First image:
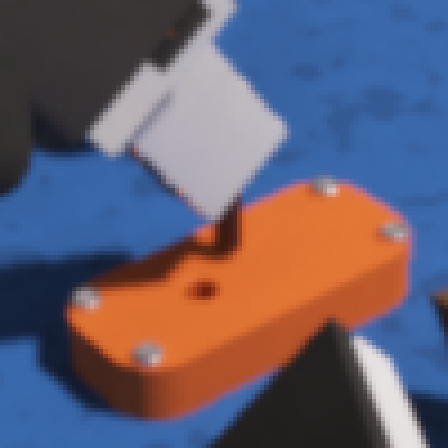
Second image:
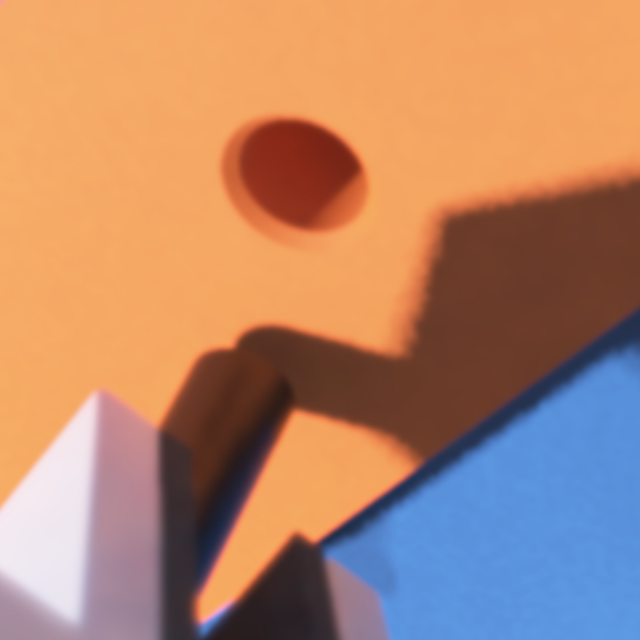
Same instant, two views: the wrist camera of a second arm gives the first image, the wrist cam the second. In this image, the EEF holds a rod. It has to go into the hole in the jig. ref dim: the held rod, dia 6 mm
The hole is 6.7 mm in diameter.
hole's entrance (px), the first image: (199, 288)
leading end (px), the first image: (227, 244)
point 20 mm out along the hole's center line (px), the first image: (195, 205)
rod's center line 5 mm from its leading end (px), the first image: (226, 224)
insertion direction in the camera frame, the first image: [0.09, 0.77, 0.63]
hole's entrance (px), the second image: (298, 184)
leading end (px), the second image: (241, 390)
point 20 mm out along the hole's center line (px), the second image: (147, 462)
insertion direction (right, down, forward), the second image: [0.37, -0.74, 0.56]
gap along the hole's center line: 2.5 mm
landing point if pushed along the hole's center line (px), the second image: (257, 360)
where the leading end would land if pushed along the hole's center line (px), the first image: (227, 254)
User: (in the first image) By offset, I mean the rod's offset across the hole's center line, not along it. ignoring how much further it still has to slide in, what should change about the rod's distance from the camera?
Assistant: make it closer
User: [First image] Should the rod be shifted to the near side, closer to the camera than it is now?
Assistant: Yes
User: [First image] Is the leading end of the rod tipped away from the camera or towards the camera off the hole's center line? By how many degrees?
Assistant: towards, 1°
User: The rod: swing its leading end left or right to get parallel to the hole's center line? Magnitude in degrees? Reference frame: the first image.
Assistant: right, 1°
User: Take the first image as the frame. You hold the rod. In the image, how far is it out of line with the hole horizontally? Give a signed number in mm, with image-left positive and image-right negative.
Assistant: -5.8 mm
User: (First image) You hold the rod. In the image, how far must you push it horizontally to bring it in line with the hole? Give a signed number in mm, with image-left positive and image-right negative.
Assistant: +5.8 mm
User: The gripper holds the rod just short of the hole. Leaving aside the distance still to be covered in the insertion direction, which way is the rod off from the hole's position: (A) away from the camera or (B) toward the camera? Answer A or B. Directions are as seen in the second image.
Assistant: A
